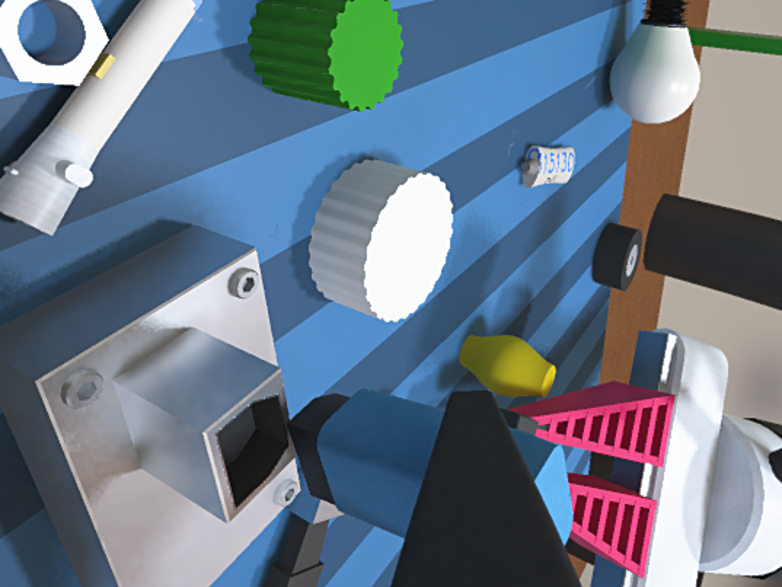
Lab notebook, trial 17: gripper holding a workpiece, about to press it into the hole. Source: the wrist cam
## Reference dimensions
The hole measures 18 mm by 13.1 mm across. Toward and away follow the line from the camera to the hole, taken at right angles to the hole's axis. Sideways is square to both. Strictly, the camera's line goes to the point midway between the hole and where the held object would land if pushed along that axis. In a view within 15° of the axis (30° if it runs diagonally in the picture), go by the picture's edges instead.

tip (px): [320, 437]
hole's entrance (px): [255, 445]
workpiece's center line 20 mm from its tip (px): [401, 465]
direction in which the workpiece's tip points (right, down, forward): [-0.84, -0.05, 0.54]
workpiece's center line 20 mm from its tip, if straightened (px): [404, 481]
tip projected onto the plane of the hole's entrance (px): [308, 431]
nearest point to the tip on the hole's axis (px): [268, 452]

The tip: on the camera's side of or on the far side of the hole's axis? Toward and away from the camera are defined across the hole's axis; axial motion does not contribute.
far side

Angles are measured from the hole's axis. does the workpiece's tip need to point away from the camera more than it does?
no

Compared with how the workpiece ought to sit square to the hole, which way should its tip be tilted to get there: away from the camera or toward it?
Toward it

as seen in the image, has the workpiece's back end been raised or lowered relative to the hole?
it's been raised.

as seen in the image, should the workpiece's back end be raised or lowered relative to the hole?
it should be lowered.
